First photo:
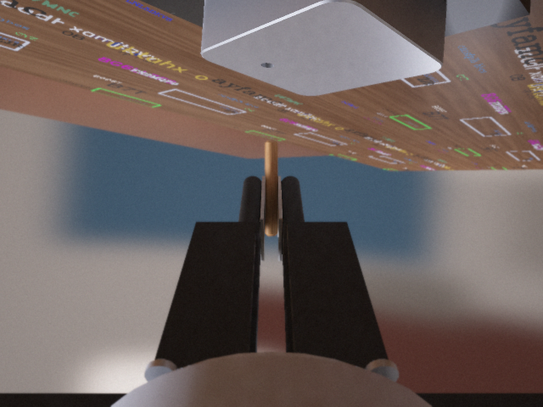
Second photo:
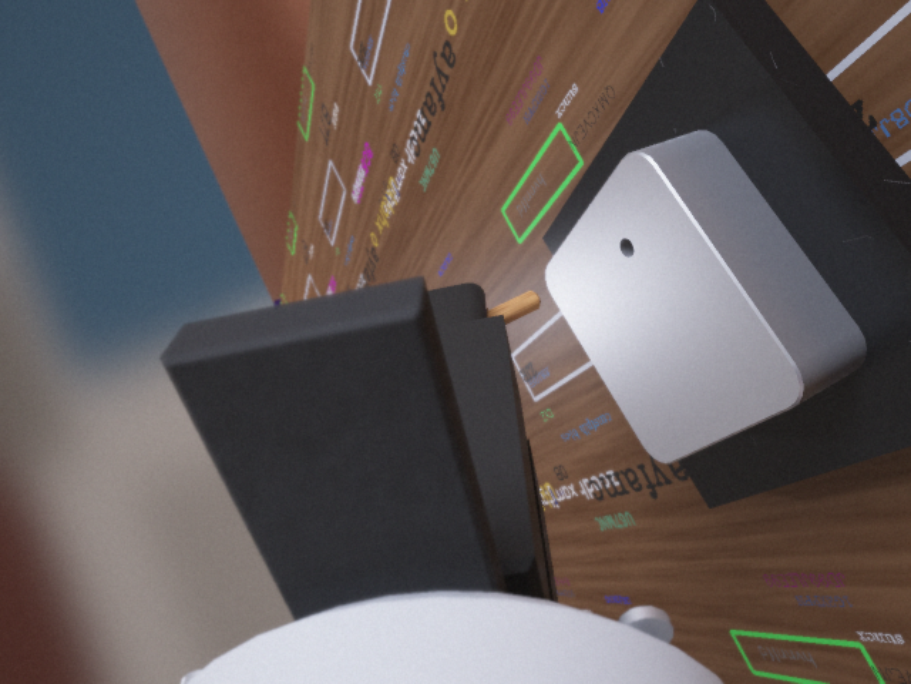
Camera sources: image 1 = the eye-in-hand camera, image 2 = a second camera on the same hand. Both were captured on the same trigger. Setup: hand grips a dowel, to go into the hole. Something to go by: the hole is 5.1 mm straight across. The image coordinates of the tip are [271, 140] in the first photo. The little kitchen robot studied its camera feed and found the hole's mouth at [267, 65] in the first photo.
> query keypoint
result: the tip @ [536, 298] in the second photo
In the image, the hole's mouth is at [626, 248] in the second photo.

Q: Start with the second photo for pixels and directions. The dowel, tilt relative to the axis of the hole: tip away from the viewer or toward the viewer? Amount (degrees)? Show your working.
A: Tip at [536, 298]
10 mm back along its center line: [502, 315]
If it were straight, that would be at [501, 312]
The difference has a component of 0.9 px away from the viewer
At about 1.97 px/mm, that's 0.9 / 1.97 = 0.5 mm
Its back end leans asin(0.5 / 10) = 3° that way, so its tip points toward the viewer
So: toward, 3 degrees
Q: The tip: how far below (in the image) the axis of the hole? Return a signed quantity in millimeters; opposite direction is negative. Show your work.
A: Tip at [536, 298], hole at [626, 248]
Gap along the axis ≈ 28.7 mm
Pushed straight in, it lands at [627, 261]
Its miss has a component of 12.7 px toward the bottom of the picture
Scale that way ≈ 3.96 px/mm
Offset = 12.7 / 3.96 = 3.2 mm
So: 3.2
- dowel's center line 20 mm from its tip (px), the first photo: [271, 193]
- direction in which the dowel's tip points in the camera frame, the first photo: [0.00, -1.00, 0.00]
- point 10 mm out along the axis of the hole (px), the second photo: [596, 260]
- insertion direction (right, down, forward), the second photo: [0.85, -0.35, 0.38]
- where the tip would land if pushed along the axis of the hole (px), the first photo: [276, 65]
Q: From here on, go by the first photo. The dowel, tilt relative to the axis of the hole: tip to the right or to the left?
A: left
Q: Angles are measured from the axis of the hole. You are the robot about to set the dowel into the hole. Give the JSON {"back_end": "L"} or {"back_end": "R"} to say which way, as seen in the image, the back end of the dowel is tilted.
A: {"back_end": "R"}
